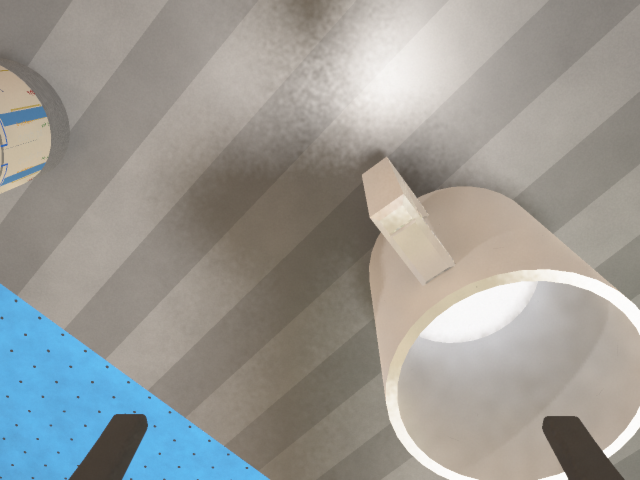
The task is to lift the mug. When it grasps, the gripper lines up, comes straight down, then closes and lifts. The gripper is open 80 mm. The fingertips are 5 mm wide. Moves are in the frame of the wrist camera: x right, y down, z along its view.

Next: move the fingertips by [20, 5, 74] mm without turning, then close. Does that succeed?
Yes
